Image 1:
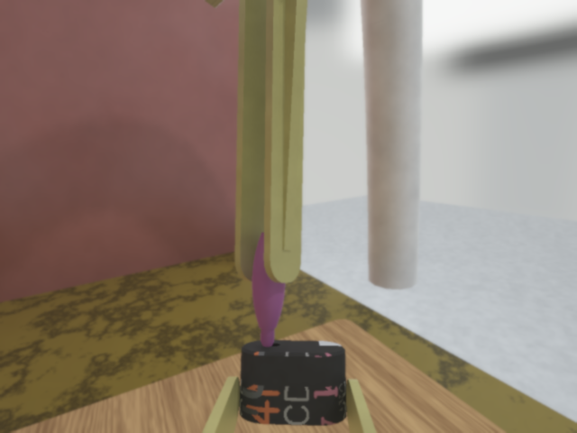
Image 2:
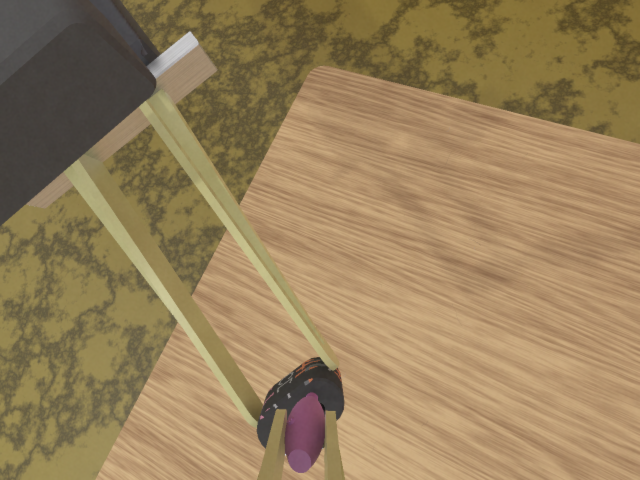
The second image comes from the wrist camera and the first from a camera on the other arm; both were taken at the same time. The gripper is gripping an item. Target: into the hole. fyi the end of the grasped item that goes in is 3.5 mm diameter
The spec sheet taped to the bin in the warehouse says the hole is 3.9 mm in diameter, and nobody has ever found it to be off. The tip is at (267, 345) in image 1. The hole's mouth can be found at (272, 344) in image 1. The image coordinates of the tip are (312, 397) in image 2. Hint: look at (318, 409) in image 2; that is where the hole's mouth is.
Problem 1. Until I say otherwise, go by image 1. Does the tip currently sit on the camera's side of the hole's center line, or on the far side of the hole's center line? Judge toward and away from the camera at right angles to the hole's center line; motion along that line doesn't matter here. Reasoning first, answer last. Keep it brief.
Image 1: tip at (267, 345), hole at (272, 344)
Image 2: tip at (312, 397), hole at (318, 409)
Let g be the gap along the axis, d the offset away from image 1's camera, and s the offset to the right in image 1
s ≈ -1.4 mm
In image 1 it looks -0.1 mm out along the axis: 0.98 g + 0.22 d = -0.1
In image 2 it looks -1.7 mm across the axis (right is positive): 0.69 d - 0.72 s = -1.7
Solving: g = 0.8 mm, d = -3.9 mm
Answer: camera's side
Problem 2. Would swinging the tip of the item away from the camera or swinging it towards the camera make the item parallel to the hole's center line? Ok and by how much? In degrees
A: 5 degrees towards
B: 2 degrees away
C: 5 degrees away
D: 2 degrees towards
A
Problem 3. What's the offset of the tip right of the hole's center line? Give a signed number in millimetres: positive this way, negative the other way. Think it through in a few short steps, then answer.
Tip at (267, 345), hole at (272, 344)
Gap along the axis ≈ 0.8 mm
Pushed straight in, it lands at (267, 348)
Its miss has a component of 5.4 px left
Scale that way ≈ 3.79 px/mm
Offset = 5.4 / 3.79 = 1.4 mm
Answer: -1.4
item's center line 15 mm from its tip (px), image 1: (268, 286)
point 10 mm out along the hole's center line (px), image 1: (273, 306)
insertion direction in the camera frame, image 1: [-0.01, 0.99, -0.16]
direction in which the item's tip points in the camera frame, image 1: [-0.02, 1.00, -0.08]
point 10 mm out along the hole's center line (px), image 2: (317, 429)
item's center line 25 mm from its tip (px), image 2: (302, 449)
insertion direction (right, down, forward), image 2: [0.00, -0.05, 1.00]
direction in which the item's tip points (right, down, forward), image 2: [0.06, 0.01, 1.00]
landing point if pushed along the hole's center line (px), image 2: (312, 395)
